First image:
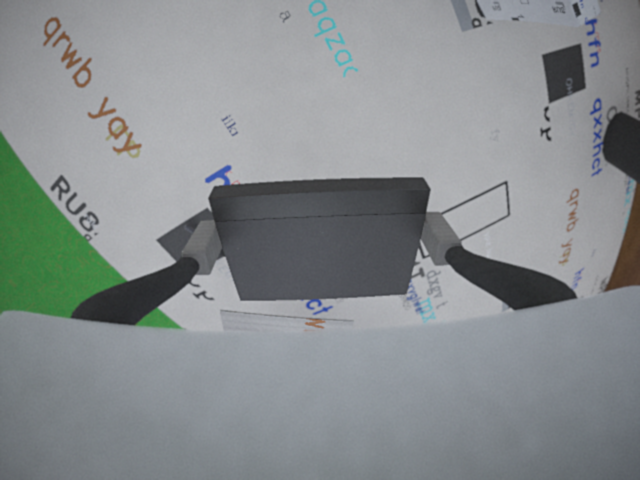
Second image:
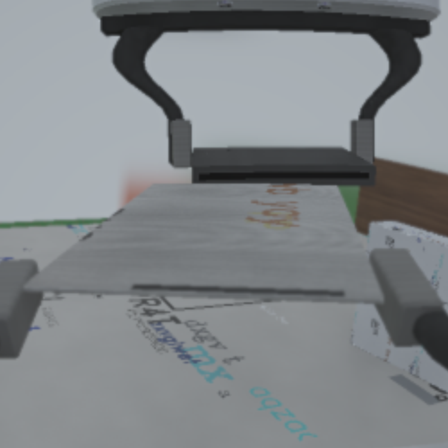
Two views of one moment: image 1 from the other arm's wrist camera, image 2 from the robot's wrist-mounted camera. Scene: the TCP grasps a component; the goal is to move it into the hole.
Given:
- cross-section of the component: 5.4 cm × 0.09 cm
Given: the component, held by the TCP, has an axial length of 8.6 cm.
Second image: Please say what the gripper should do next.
Swing the component's tail end 10 degrees to the right, pivoting on its tip. Move the component 15 mm to the right. Then push it straight in.
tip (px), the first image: x=287, y=316
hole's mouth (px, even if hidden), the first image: x=323, y=291
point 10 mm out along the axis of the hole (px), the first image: x=324, y=308
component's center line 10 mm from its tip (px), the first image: x=285, y=330
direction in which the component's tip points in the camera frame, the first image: [0.13, -0.77, -0.62]
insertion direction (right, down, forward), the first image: [-0.03, -0.76, -0.65]
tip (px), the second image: x=244, y=185
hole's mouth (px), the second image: x=286, y=175
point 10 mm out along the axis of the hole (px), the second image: x=291, y=181
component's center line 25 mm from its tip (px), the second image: x=235, y=203
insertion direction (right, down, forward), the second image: [0.01, -0.40, 0.92]
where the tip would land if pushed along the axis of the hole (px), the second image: x=240, y=175
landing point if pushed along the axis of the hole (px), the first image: x=282, y=293
